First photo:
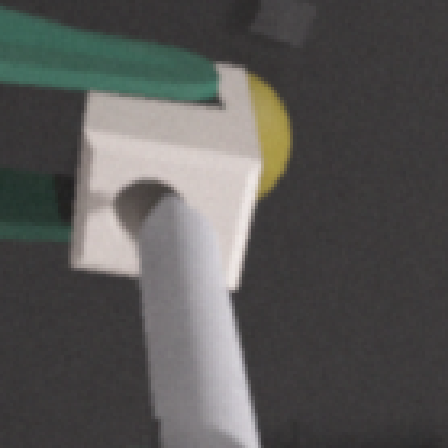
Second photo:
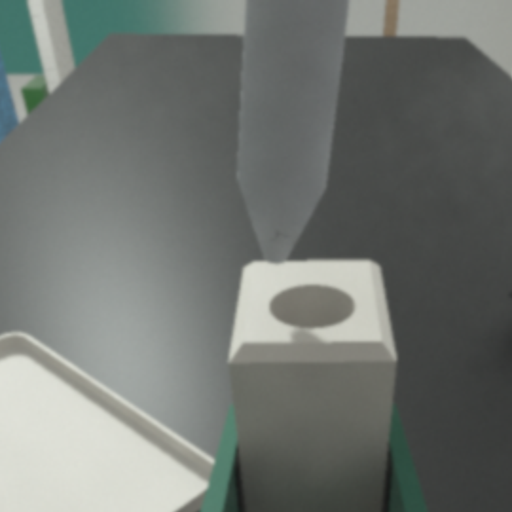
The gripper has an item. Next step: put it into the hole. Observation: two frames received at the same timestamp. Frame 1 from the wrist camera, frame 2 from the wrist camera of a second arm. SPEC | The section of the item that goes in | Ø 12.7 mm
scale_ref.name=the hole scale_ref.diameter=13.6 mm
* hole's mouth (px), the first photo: (149, 217)
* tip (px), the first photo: (170, 203)
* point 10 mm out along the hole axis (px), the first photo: (148, 243)
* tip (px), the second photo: (274, 260)
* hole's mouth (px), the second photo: (312, 305)
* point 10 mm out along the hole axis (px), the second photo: (311, 244)
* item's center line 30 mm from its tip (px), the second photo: (295, 25)
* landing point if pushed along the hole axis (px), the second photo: (276, 296)
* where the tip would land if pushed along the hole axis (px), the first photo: (170, 188)
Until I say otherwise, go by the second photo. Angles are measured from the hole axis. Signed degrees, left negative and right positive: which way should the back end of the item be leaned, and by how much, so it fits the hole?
-8°
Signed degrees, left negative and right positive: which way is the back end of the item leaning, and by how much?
+8°
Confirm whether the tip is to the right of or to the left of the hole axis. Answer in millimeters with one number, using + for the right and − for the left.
-5.6
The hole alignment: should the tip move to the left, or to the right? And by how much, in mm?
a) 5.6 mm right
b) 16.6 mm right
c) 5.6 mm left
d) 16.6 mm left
a
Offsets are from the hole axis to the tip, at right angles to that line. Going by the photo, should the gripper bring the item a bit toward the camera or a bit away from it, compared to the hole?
A bit toward the camera, 3.0 mm.
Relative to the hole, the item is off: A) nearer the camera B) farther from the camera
B
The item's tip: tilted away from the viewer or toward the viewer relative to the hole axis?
toward
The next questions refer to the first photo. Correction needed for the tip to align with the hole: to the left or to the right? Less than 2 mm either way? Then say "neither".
left
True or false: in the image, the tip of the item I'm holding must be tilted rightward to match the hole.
True
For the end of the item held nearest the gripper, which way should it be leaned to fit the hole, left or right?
left
